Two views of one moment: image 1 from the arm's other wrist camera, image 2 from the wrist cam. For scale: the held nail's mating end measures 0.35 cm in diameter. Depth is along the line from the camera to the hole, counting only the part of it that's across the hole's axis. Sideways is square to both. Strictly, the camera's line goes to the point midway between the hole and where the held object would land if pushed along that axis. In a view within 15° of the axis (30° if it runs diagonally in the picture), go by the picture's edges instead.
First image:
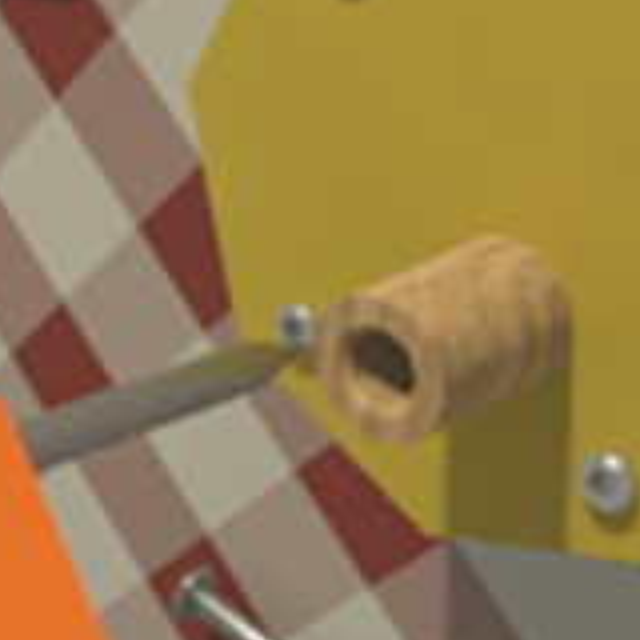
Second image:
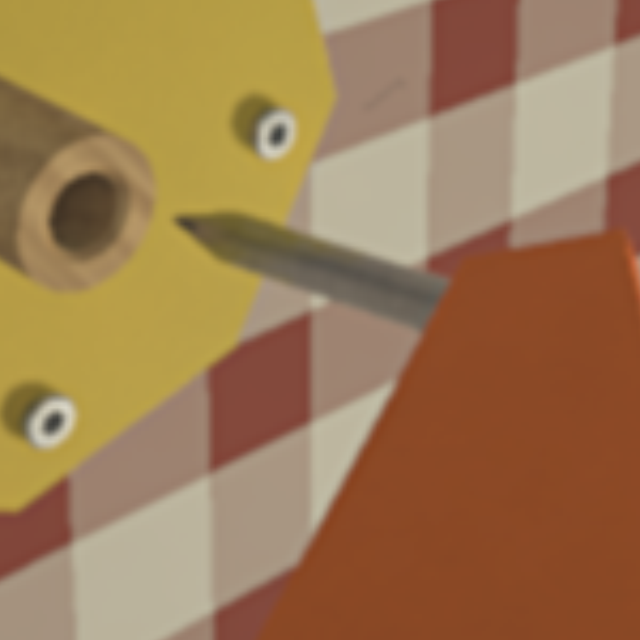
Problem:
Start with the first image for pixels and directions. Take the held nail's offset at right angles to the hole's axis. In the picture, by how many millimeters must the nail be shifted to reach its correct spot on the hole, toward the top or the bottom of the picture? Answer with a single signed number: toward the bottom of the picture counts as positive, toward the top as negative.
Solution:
+3.7 mm
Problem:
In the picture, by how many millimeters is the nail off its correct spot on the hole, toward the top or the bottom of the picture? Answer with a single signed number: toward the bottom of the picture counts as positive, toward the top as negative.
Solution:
-3.7 mm
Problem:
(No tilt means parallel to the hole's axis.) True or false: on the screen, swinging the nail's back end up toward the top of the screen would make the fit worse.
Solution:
True
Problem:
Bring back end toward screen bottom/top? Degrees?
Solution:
Toward screen bottom, 3°
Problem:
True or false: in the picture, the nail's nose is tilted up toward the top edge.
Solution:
False
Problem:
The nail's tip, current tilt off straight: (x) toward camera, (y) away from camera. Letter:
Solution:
x
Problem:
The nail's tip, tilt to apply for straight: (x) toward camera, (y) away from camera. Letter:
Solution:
y
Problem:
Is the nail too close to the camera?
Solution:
No.
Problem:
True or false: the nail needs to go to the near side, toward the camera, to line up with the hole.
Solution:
True
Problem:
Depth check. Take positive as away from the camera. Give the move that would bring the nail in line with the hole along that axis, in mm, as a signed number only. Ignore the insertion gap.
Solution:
-0.6
